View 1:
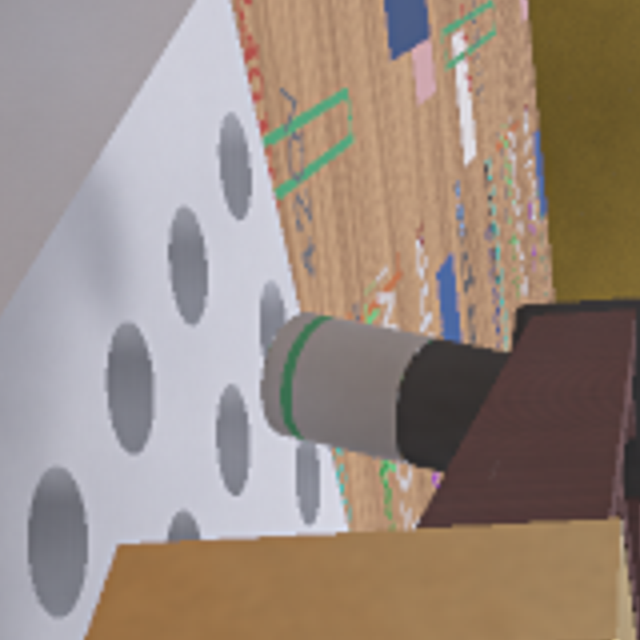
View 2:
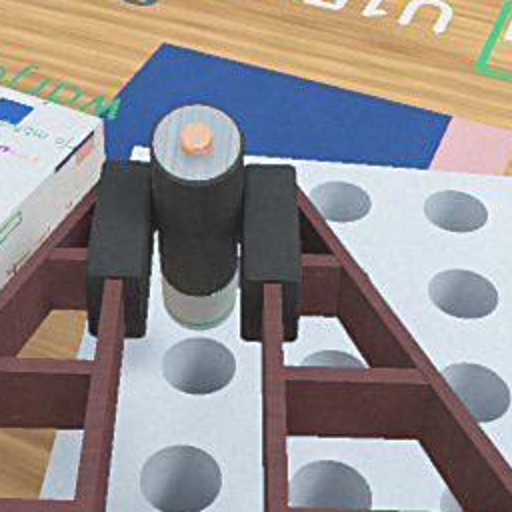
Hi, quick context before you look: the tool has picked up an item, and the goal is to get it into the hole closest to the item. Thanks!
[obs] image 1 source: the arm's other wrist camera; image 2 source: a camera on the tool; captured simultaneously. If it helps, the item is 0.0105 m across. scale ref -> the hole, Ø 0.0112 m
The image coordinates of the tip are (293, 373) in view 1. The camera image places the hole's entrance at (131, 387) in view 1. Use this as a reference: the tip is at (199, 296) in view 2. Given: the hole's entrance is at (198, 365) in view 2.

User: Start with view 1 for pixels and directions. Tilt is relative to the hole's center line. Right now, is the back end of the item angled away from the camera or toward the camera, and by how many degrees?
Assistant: Toward the camera, 18 degrees
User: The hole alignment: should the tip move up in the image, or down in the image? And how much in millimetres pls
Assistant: down, 0.4 mm
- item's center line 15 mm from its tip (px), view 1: (451, 407)
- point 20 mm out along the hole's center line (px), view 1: (366, 374)
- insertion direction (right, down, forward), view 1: [-0.99, 0.06, 0.09]
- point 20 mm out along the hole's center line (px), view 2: (199, 268)
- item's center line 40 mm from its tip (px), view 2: (197, 160)
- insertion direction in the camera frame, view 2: [-0.01, 0.80, 0.61]
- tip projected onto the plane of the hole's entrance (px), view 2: (199, 361)
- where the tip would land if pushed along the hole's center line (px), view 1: (133, 382)
